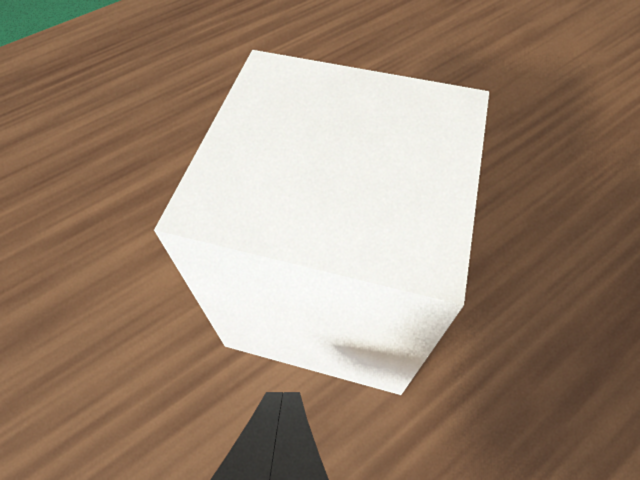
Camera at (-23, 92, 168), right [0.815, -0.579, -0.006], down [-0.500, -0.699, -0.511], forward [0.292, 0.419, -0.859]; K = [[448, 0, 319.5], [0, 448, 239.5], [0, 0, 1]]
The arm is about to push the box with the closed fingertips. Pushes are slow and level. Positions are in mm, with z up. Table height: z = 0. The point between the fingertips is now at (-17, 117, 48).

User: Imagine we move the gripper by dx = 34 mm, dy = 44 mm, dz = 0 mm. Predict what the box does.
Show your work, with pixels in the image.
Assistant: The push goes from (283, 398) to (298, 217).
In the image, it goes mostly up.
The center of mass is at (334, 240). Projected to the push's height, it's at (335, 230).
The push's line passes left of the center of mass.
Pushing up, left of the center of mass, turns it clockwise.
Answer: It slides, and turns clockwise by about 20° (seen from above).
